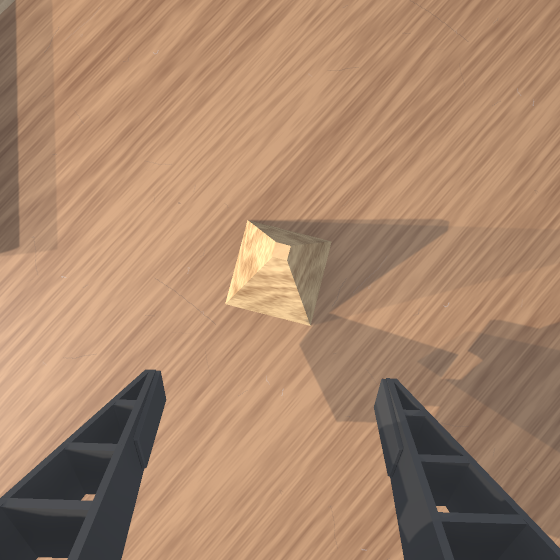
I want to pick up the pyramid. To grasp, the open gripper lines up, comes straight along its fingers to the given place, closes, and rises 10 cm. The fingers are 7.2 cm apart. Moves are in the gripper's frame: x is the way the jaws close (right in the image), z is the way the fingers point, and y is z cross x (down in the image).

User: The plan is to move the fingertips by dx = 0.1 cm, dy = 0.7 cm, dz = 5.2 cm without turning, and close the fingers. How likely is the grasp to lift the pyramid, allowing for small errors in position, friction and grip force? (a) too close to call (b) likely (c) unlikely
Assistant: a

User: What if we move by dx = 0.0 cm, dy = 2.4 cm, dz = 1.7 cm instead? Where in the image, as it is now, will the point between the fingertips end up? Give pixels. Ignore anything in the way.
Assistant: (270, 394)

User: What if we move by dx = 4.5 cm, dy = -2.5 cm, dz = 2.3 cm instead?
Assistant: (403, 295)

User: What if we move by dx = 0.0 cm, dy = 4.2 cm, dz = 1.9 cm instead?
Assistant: (269, 416)
